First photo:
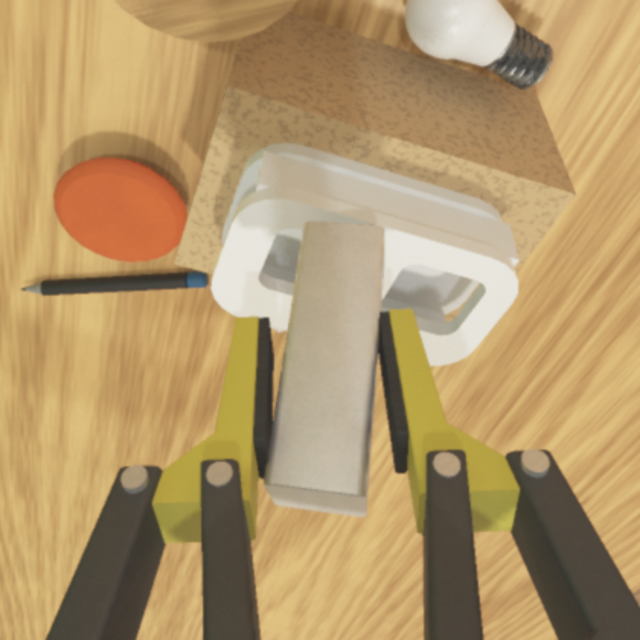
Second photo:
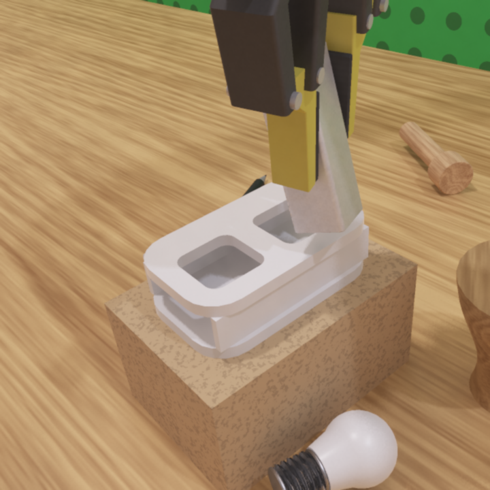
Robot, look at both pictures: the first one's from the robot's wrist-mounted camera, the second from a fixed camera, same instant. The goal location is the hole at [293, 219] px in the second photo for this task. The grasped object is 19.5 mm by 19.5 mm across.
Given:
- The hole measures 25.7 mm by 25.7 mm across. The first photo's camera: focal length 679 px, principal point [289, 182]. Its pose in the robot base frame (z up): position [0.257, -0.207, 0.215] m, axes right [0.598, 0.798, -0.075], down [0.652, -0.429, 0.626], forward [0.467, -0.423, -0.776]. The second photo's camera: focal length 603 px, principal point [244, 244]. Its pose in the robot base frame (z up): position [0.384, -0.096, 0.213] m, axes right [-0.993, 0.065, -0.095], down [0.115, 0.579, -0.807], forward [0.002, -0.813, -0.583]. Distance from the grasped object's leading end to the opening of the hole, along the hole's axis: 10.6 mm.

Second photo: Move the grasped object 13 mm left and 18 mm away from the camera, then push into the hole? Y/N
No. Tilt the grasped object's back end 11.4 degrees right and 11.3 degrees towards the camera, pivoting on its tip. Turn it 22.1 degrees clockwise, as seen from its back end. Then make that move, and slide it straight in.
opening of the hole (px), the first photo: [310, 268]
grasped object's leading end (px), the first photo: [345, 243]
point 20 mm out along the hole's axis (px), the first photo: [306, 324]
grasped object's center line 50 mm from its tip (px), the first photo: [322, 451]
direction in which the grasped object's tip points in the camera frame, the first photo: [0.14, -0.81, 0.58]
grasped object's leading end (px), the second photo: [329, 220]
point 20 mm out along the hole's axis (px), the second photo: [290, 175]
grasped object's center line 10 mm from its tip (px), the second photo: [323, 195]
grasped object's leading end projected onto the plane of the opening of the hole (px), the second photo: [329, 244]
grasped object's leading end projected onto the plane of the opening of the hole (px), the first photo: [345, 215]

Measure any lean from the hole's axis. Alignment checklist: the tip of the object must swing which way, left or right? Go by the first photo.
left
